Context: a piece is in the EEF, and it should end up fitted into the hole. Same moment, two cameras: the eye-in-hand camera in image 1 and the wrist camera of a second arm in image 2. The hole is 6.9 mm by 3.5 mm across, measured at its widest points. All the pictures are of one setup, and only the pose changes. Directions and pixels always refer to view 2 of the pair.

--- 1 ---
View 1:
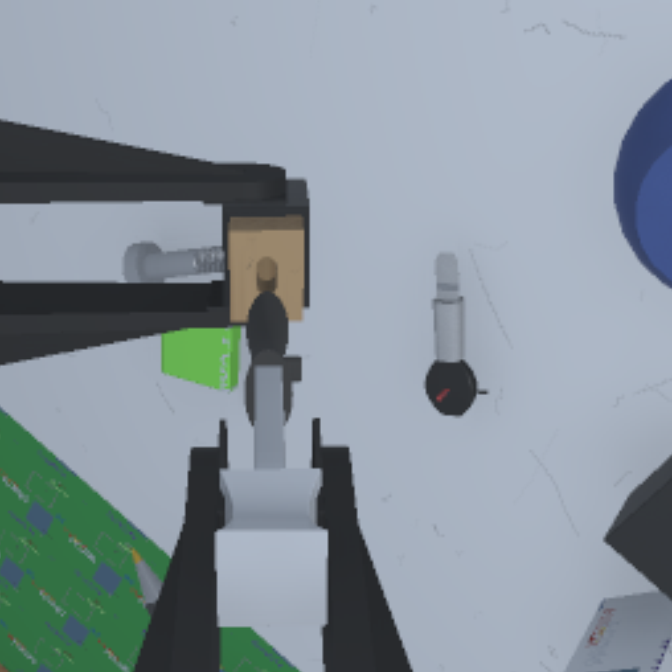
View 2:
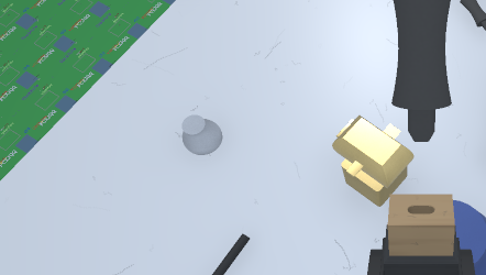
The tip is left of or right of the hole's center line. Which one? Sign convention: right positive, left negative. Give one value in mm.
0.0
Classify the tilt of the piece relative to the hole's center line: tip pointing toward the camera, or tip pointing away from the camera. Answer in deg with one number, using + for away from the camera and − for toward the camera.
0
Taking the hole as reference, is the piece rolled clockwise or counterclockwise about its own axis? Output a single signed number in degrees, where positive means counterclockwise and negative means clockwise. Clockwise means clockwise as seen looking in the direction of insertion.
0
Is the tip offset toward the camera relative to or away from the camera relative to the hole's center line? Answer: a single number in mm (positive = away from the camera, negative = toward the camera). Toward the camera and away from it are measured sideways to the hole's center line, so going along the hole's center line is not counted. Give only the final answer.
0.0
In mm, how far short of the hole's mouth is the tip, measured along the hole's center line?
19.8 mm

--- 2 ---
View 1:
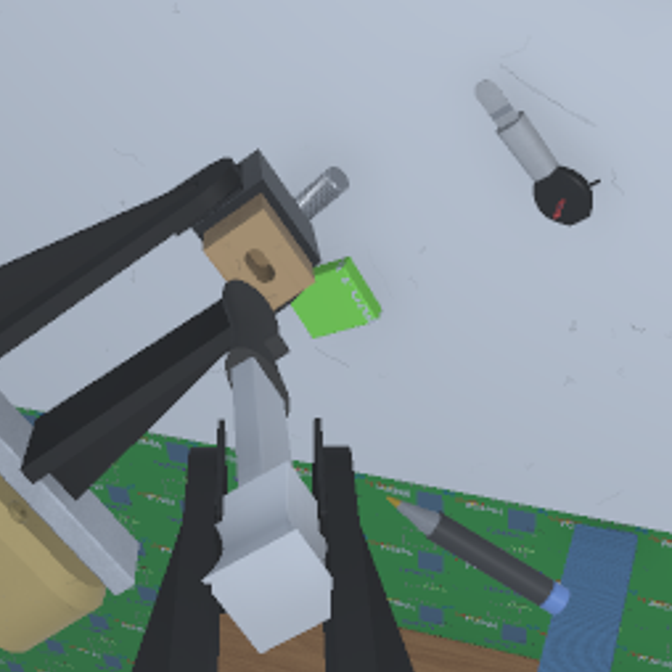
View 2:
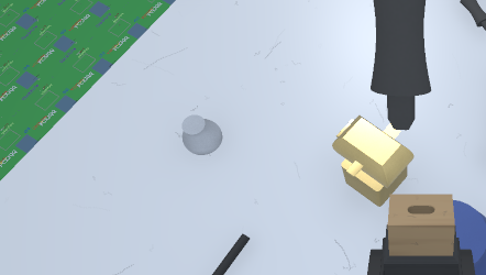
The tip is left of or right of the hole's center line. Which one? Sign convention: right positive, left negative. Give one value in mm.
-4.5
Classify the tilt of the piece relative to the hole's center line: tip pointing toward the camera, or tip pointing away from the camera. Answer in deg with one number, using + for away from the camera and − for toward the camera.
0
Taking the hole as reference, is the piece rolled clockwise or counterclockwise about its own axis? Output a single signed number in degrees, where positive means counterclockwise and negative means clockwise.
-4
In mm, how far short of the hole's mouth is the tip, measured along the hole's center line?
22.8 mm

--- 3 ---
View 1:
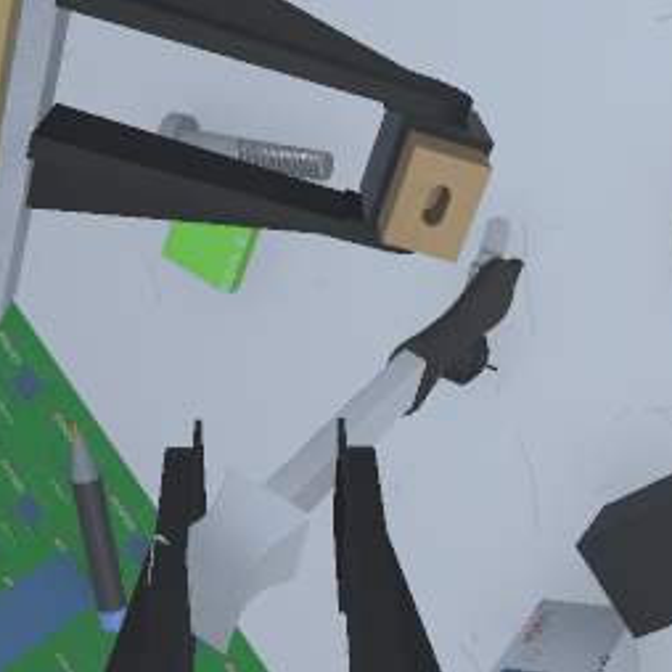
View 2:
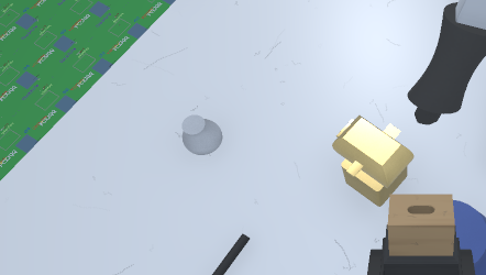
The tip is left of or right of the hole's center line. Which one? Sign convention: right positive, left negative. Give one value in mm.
0.5
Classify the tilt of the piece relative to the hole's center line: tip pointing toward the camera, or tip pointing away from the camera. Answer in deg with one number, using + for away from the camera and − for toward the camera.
30
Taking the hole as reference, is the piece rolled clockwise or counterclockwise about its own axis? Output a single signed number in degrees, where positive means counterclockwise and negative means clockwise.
2
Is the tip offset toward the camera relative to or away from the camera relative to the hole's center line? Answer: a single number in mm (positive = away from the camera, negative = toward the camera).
11.0
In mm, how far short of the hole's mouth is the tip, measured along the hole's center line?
18.8 mm

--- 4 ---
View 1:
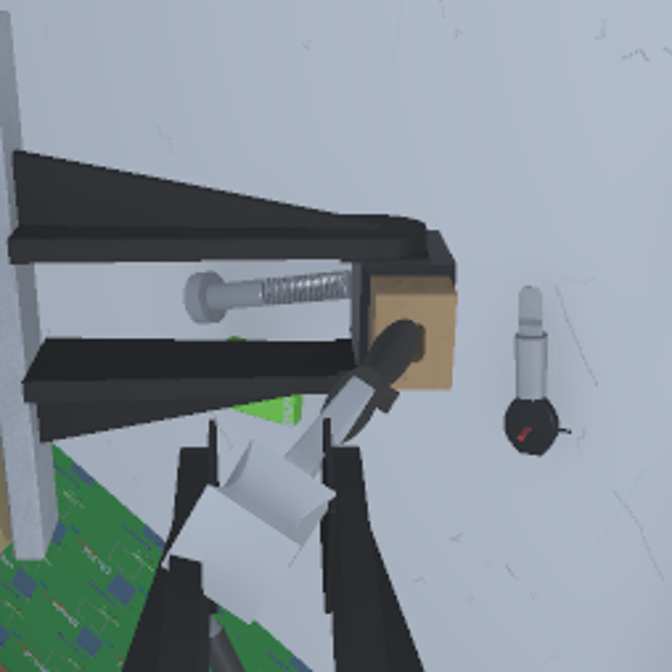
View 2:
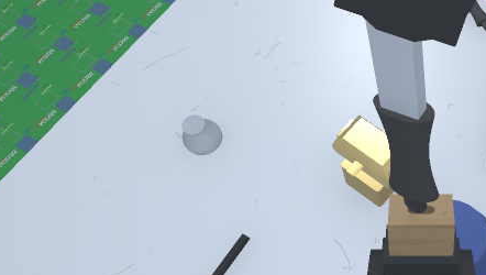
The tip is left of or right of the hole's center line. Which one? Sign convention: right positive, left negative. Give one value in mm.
-1.2
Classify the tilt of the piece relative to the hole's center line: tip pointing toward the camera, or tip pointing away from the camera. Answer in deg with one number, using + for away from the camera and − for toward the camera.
19
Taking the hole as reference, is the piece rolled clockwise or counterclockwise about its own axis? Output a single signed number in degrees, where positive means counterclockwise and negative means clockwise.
-29
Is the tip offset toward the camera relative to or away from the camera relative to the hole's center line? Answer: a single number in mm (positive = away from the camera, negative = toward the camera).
-2.1
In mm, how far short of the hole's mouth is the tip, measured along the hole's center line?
1.4 mm

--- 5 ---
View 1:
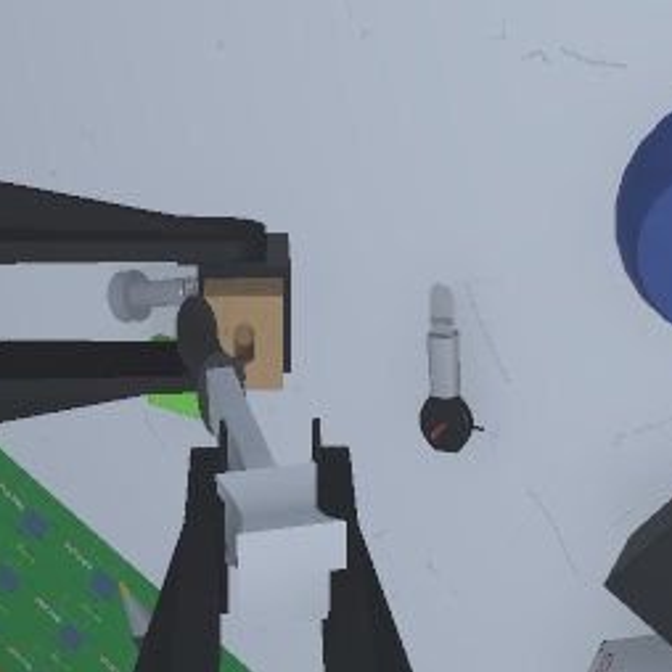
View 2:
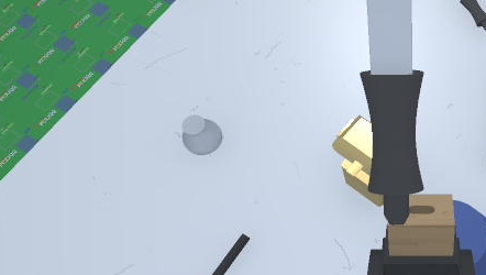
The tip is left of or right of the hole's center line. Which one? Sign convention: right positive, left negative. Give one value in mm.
-6.1
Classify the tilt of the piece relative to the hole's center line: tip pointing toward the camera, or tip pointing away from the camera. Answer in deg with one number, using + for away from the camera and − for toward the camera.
-10
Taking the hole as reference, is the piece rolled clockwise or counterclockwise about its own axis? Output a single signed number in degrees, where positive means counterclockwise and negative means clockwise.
2
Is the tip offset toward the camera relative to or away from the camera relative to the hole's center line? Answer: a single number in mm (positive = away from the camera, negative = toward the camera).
-8.6
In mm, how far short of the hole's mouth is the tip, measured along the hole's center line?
2.4 mm
